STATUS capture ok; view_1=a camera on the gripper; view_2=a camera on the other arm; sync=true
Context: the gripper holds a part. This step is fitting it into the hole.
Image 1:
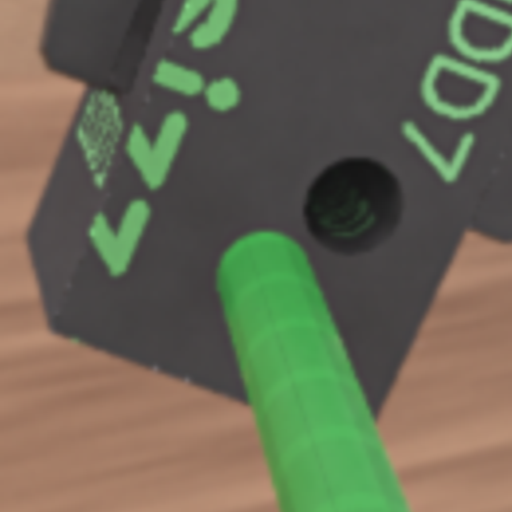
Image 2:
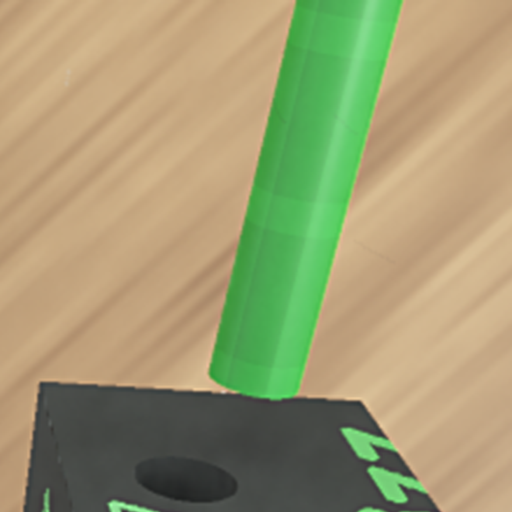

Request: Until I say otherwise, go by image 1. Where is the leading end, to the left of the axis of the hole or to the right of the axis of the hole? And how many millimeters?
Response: 8.1 mm left
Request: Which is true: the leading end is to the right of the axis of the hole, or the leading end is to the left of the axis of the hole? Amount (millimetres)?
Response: 8.1 mm left
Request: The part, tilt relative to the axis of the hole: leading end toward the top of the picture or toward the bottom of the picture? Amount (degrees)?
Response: 0 degrees
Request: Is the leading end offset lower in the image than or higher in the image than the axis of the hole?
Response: Lower
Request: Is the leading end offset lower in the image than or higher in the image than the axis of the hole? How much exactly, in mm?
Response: 4.6 mm lower
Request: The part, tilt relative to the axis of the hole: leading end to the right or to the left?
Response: Right
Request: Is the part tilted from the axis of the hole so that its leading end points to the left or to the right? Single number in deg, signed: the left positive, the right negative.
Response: -3
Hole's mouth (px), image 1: [353, 206]
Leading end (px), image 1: [263, 277]
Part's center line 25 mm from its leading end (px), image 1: [292, 360]
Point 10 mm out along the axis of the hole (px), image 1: [375, 234]
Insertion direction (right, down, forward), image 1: [0.01, -0.40, 0.92]
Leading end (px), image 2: [253, 380]
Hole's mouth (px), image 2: [185, 479]
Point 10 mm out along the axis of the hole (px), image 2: [206, 362]
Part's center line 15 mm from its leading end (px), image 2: [298, 201]
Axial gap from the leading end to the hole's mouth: 5.9 mm
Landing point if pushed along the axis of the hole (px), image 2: [240, 446]
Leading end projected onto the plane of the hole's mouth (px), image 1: [253, 260]
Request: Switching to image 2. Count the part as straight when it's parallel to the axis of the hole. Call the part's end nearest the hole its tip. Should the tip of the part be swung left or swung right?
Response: It should be swung right.
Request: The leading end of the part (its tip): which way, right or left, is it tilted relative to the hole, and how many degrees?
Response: Left, 3°
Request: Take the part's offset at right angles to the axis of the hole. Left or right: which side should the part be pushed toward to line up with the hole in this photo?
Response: left
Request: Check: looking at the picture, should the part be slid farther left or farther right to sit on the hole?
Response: Farther left
